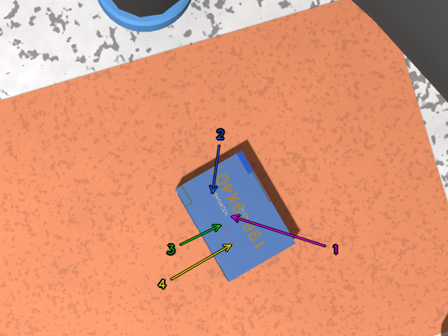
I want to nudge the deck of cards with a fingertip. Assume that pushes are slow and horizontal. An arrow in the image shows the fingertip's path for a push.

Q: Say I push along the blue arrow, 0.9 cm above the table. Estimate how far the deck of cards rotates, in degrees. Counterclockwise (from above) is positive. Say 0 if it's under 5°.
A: 13
